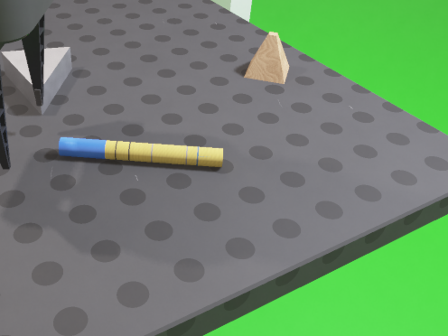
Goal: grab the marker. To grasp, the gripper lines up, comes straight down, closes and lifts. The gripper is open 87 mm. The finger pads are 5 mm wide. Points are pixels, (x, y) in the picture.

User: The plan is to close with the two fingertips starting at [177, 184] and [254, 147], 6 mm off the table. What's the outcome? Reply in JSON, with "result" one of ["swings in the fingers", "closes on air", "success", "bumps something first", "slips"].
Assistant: {"result": "slips"}
